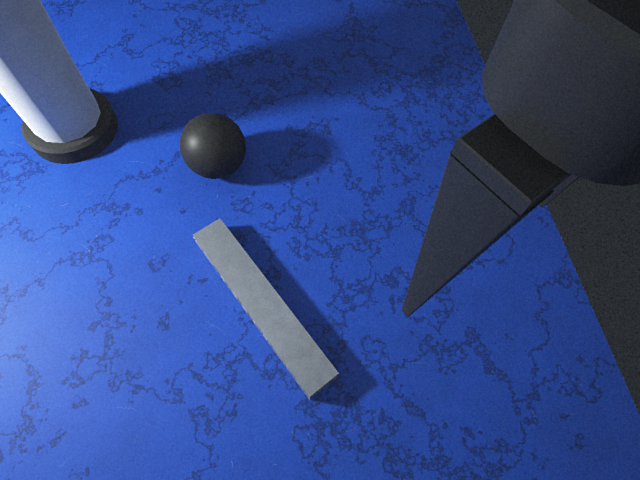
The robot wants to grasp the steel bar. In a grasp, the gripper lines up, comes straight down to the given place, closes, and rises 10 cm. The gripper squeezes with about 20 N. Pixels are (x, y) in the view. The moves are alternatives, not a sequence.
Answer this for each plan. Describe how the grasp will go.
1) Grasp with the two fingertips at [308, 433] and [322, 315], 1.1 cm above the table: It slips out as the fingers close.
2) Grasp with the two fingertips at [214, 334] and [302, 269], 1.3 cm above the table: It's held firmly, and lifts cleanly.
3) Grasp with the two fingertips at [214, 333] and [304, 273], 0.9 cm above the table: It's held firmly, and lifts cleanly.
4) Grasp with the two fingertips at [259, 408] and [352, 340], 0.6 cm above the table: It swings in the fingers, since they grip too far from its center of mass.
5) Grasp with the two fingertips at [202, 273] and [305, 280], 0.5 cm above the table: It swings in the fingers, since they grip too far from its center of mass.
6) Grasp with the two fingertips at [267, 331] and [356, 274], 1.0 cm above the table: A finger hits the steel bar on the way in.
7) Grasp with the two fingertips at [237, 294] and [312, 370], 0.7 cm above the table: A finger hits the steel bar on the way in.
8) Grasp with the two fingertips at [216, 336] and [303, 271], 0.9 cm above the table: It's held firmly, and lifts cleanly.
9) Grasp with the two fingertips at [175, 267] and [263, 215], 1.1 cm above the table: It swings in the fingers, since they grip too far from its center of mass.
